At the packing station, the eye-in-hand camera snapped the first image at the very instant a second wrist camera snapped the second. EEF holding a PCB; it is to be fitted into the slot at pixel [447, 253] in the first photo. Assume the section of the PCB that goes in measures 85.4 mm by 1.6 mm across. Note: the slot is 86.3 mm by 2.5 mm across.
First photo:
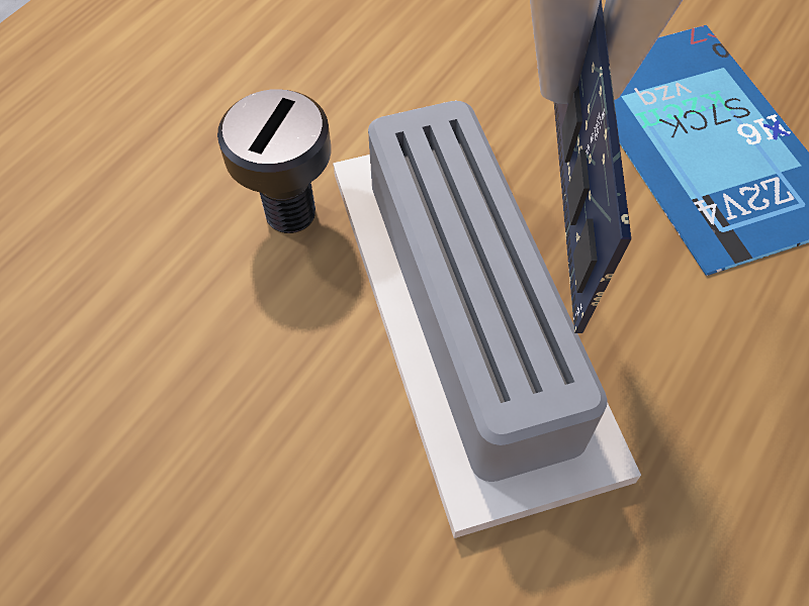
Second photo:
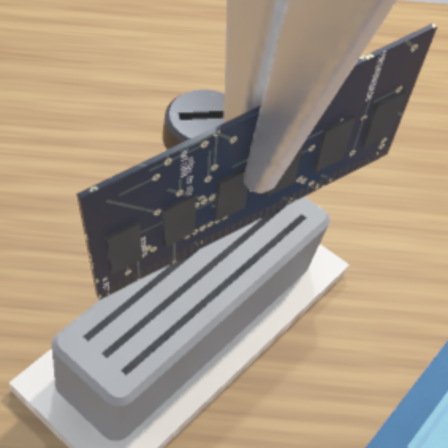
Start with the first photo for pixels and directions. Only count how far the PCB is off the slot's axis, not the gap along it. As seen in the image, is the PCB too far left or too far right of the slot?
Too far right
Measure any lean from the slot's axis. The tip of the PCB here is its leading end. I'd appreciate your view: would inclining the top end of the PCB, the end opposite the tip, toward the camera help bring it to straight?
No
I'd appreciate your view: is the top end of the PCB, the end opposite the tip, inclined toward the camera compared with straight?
Yes
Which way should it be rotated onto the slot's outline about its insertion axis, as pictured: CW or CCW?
CCW
